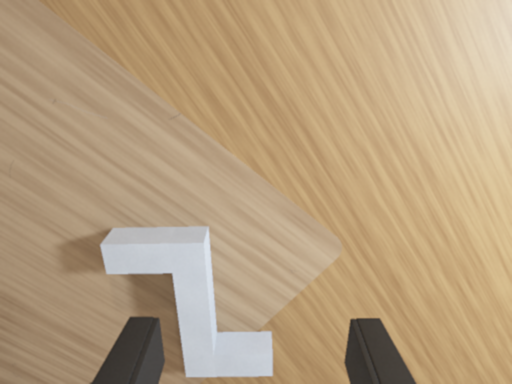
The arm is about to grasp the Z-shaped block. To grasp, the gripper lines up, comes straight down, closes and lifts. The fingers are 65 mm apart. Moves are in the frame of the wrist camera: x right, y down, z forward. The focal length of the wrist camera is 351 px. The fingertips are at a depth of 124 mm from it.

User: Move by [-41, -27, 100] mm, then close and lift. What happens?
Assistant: A finger hits the Z-shaped block on the way in.

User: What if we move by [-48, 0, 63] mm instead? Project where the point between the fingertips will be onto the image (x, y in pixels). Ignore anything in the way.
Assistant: [164, 289]

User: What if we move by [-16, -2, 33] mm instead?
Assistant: [219, 304]
